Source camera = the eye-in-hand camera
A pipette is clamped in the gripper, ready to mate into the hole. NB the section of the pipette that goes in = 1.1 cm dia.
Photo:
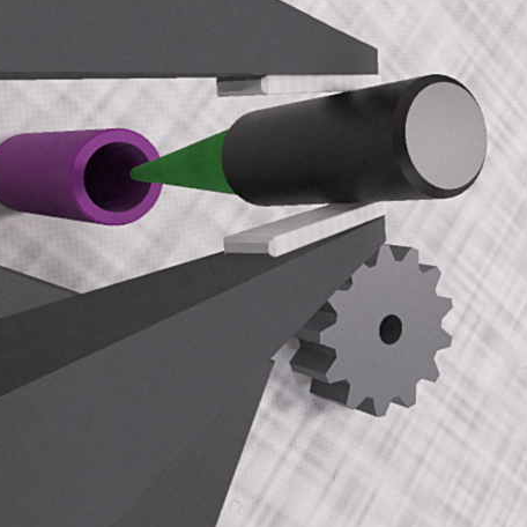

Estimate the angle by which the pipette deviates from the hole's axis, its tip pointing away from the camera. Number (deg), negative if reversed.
+1

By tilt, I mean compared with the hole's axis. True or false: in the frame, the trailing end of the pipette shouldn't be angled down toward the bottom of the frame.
False

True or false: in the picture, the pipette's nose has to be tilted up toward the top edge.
True

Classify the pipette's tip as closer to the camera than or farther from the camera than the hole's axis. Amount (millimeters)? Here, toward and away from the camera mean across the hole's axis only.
farther, 2 mm

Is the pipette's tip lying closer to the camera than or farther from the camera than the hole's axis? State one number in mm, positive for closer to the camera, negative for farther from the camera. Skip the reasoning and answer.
-2
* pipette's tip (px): (136,173)
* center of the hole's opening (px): (118,176)
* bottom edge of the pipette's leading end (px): (135,180)
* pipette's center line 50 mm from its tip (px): (287,155)
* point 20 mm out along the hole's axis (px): (168,179)
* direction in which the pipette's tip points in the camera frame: [-0.62, 0.11, 0.77]
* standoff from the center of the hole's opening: 1 mm
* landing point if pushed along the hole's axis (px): (132,173)
